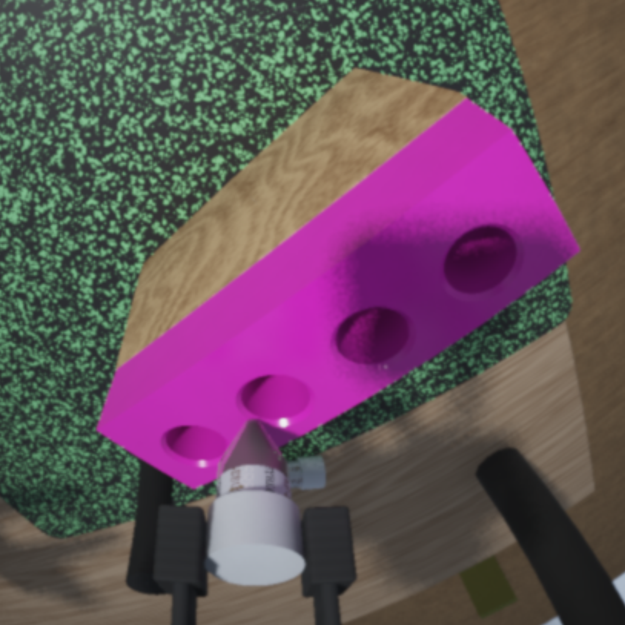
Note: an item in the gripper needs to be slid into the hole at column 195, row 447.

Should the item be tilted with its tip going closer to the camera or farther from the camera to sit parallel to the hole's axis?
closer

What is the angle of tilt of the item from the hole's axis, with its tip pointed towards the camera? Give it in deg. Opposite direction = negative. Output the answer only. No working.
-3.8

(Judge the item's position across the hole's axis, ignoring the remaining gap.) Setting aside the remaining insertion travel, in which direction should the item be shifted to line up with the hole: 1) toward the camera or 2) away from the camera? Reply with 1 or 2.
2

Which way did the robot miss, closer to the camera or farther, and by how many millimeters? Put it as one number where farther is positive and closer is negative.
-15.2 mm

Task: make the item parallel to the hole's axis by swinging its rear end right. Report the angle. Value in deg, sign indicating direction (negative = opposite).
-1.3

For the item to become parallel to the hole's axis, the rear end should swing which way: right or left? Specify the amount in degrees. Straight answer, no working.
1.3 deg left
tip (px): (253, 424)
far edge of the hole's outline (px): (195, 464)
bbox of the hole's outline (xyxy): [165, 428, 226, 464]
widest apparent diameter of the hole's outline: 62 px
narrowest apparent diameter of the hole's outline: 35 px
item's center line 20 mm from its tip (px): (253, 477)
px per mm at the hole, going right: 3.2
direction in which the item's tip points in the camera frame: [-0.07, -0.37, 0.93]
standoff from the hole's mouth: 0.3 mm
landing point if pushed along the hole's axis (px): (253, 423)
